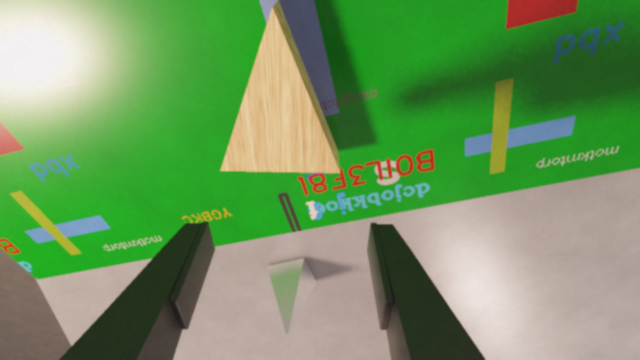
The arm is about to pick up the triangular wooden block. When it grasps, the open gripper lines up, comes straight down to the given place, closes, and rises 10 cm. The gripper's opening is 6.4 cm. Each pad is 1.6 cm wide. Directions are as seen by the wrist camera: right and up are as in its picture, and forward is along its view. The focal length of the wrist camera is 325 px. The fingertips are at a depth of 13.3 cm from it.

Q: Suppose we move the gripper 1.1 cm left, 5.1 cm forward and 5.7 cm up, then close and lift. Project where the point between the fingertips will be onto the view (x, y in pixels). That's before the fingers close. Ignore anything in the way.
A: (278, 119)

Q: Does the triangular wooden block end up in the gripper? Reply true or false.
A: true

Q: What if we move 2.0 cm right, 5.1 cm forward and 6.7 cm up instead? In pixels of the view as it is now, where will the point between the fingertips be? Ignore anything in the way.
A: (333, 101)

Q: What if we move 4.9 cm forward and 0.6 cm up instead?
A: (298, 210)

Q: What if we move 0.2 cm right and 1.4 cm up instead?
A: (294, 201)

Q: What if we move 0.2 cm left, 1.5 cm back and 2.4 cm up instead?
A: (280, 176)

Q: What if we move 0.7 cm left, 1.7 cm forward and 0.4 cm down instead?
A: (279, 238)

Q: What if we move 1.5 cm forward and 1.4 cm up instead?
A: (293, 198)

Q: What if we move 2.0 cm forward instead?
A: (294, 228)

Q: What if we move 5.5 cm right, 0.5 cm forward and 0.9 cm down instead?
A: (421, 254)
